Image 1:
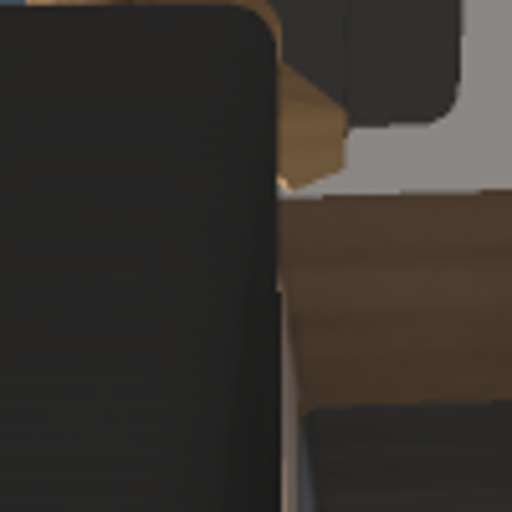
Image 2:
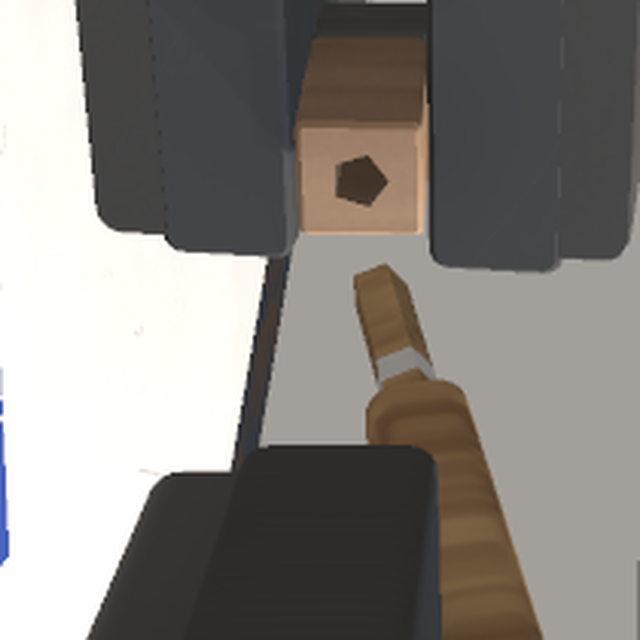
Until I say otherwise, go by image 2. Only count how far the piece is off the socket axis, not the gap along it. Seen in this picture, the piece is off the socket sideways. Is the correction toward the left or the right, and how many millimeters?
Toward the left, 2.1 mm
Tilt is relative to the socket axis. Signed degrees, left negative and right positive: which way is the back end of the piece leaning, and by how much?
+13°
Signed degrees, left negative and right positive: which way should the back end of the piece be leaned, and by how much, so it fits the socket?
-13°
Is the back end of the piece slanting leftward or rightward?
It slants rightward.
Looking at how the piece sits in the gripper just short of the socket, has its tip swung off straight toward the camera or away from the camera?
Its tip has swung 5° toward the camera.
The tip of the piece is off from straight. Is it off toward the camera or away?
toward
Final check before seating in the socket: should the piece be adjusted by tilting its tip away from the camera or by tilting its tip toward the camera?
It should be adjusted by tilting its tip 5° away from the camera.
